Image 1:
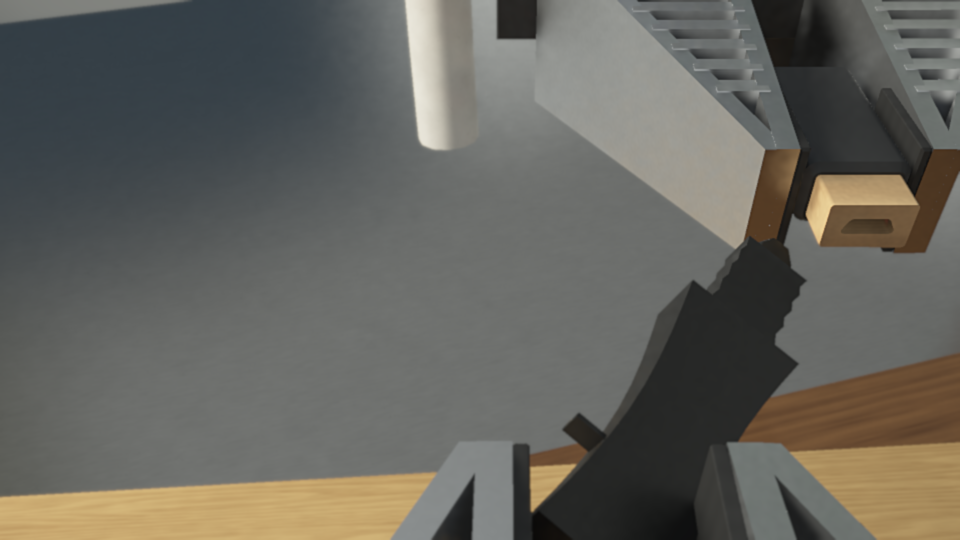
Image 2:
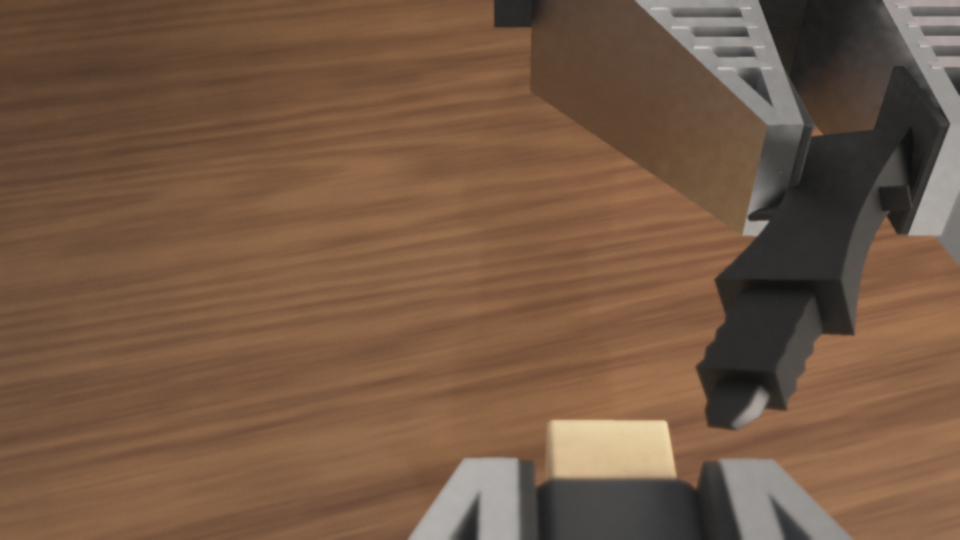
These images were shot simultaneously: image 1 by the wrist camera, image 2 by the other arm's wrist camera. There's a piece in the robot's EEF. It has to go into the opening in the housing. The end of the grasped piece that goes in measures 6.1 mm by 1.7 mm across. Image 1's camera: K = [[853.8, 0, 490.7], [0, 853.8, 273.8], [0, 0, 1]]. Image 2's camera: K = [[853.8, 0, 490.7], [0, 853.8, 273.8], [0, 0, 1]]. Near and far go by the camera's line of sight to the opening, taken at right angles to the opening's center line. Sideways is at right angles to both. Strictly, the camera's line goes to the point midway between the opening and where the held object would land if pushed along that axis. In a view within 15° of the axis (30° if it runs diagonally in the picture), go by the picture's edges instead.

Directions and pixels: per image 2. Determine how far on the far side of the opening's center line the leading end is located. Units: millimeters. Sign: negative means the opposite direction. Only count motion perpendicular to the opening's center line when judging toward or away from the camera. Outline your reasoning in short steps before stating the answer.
Image 2: leading end at (721, 425), opening at (604, 443)
Image 1: leading end at (779, 245), opening at (868, 226)
Let g be the gap along the axis, d the offset away from image 2's camera, and s the offset to the right in image 2
s ≈ 11.6 mm
In image 2 it looks 0.7 mm out along the axis: 0.8 g - 0.59 d + 0.05 s = 0.7
In image 1 it looks -2.5 mm out along the axis: 0.69 g + 0.49 d - 0.54 s = -2.5
Solving: g = 2.9 mm, d = 3.7 mm
=> 3.7
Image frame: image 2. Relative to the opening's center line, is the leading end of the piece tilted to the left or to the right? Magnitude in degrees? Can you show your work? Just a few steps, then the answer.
Leading end at (721, 425)
50 mm back along its center line: (849, 174)
If it were straight, that would be at (655, 149)
The difference has a component of 184.8 px to the right
At about 7.35 px/mm, that's 184.8 / 7.35 = 25.1 mm
Its back end leans asin(25.1 / 50) = 30° that way, so its leading end points to the left
=> Left, 30°
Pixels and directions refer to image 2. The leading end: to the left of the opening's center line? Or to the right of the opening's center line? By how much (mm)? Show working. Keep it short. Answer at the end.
Leading end at (721, 425), opening at (604, 443)
Gap along the axis ≈ 2.9 mm
Pushed straight in, it lands at (726, 449)
Its miss has a component of 119.3 px to the right
Scale that way ≈ 10.28 px/mm
Offset = 119.3 / 10.28 = 11.6 mm
=> Right, 11.6 mm
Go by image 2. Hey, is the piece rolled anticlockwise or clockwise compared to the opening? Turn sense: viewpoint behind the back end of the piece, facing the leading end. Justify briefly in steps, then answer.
Across its leading end, its midline runs from (707, 424) to (735, 427)
Matched to the opening, that would run from (706, 419) to (735, 432)
So it's rolled about 25° clockwise
=> Clockwise
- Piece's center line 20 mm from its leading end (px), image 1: (725, 338)
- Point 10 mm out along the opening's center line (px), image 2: (596, 366)
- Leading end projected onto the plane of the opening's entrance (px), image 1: (774, 231)
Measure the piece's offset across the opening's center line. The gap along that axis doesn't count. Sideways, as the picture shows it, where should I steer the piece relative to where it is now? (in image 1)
Further right
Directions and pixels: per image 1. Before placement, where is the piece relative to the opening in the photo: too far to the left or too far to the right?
It's too far to the left.
